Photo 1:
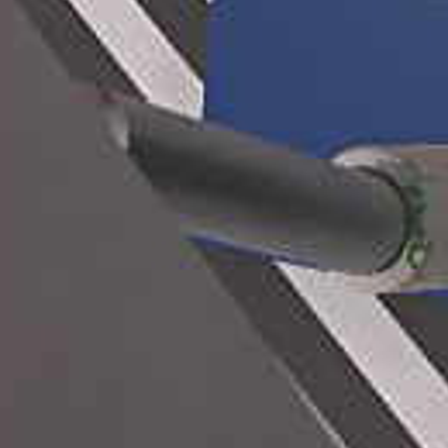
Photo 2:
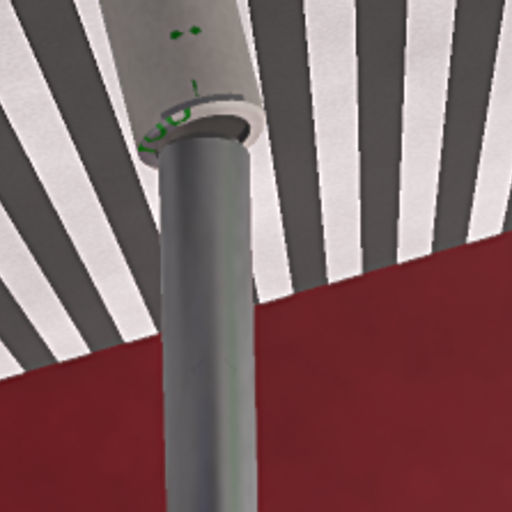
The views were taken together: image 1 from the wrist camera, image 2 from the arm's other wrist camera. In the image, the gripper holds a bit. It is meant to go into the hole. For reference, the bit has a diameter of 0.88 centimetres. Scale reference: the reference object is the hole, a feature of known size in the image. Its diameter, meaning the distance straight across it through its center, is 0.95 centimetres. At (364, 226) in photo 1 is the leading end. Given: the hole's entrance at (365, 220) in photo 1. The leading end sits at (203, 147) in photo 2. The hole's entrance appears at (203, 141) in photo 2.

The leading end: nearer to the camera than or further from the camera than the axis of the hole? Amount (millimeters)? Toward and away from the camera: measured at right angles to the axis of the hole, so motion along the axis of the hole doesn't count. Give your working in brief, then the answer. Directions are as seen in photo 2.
Photo 2: leading end at (203, 147), hole at (203, 141)
Photo 1: leading end at (364, 226), hole at (365, 220)
Let g be the gap along the axis, d the offset away from photo 2's camera, and s the offset to the right in photo 2
s ≈ -0.1 mm
In photo 2 it looks 0.6 mm out along the axis: 0.91 g + 0.42 d = 0.6
In photo 1 it looks 0.5 mm across the axis (down is positive): -0.74 d + 0.67 s = 0.5
Solving: g = 1.0 mm, d = -0.8 mm
=> 0.8 mm nearer
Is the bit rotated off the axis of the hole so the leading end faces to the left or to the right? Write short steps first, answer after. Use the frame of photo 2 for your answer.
Leading end at (203, 147)
30 mm back along its center line: (211, 464)
If it were straight, that would be at (281, 451)
The difference has a component of 71.8 px to the left
At about 10.52 px/mm, that's 71.8 / 10.52 = 6.8 mm
Its back end leans asin(6.8 / 30) = 13° that way, so its leading end points to the right
=> right
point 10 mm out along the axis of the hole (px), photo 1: (290, 223)
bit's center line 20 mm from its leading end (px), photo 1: (239, 189)
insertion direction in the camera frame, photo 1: [0.78, 0.04, 0.62]
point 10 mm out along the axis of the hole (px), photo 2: (228, 241)
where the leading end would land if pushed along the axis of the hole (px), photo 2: (201, 138)
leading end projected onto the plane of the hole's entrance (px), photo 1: (371, 225)
